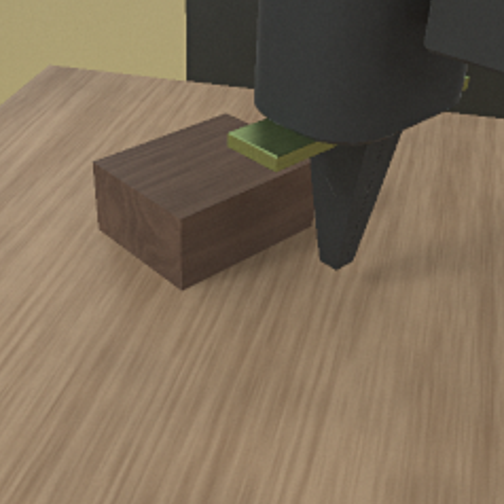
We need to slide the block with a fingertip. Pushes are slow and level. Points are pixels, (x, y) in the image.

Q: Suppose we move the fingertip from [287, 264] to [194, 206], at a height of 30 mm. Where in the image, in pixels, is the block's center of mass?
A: [205, 194]

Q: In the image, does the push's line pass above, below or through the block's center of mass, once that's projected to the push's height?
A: Below it

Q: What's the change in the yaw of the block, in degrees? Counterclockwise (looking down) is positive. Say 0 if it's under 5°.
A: -13
